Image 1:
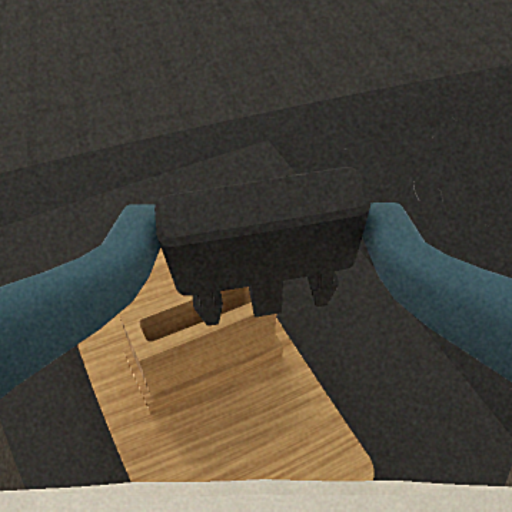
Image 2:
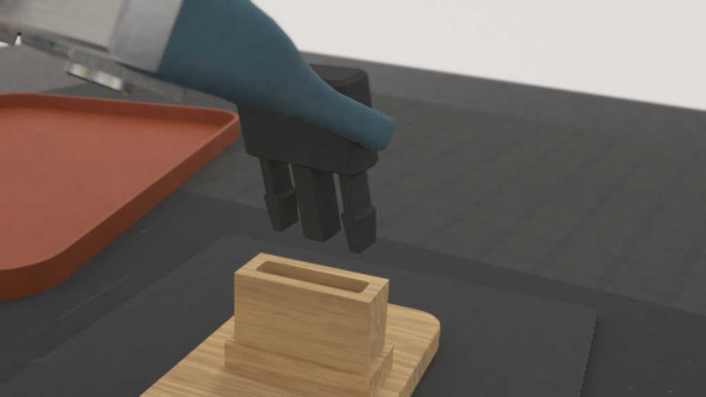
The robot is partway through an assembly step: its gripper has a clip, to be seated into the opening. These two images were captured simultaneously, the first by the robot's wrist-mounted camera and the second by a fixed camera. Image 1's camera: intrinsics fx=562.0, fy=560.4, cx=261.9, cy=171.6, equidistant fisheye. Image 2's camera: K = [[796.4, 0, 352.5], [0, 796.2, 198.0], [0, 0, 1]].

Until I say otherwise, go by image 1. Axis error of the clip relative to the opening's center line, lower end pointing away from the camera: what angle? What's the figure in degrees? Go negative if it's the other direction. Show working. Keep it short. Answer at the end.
If it were straight, the clip would be seen about 34° from end-on
It's seen about 23° from end-on
Its back end leans 34 - 23 = 11° nearer to the camera, so its lower end points further from the camera
Answer: +11

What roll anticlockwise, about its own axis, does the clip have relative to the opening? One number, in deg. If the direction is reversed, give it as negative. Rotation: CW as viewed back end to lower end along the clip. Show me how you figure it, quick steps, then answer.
Across its lower end, its midline runs from x=204, y=312 to x=325, y=291
Matched to the opening, that would run from x=209, y=328 to x=318, y=275
So it's rolled about 17° clockwise
Answer: -17

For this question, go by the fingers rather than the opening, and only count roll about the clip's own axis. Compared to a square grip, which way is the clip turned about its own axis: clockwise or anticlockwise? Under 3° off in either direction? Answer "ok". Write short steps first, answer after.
Across its lower end, its midline runs from x=204, y=312 to x=325, y=291
Square in the fingers, that would run from x=203, y=302 to x=326, y=300
So it's rolled about 10° anticlockwise
Answer: Anticlockwise

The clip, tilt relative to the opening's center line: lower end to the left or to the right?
Right

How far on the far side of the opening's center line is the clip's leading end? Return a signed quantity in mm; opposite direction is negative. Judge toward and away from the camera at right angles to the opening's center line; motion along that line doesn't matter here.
-11.6

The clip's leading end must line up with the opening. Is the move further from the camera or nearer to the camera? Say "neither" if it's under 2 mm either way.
Further
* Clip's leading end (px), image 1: x=265, y=302
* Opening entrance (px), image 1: x=197, y=310
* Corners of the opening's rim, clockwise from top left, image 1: x=137, y=320, x=244, y=279, x=257, y=299, x=147, y=343
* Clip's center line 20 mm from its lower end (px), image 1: x=264, y=261
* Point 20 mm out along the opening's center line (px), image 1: x=192, y=262
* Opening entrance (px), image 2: x=311, y=276
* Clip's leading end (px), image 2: x=323, y=235
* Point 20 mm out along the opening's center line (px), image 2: x=314, y=205
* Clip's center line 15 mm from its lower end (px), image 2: x=313, y=177
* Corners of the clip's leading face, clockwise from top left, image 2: x=272, y=229, x=290, y=218, x=377, y=240, x=359, y=254
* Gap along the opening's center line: 19.9 mm
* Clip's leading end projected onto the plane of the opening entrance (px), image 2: x=320, y=311
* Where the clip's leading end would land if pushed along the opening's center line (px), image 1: x=262, y=347

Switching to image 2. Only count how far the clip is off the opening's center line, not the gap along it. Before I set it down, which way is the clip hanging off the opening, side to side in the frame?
Right
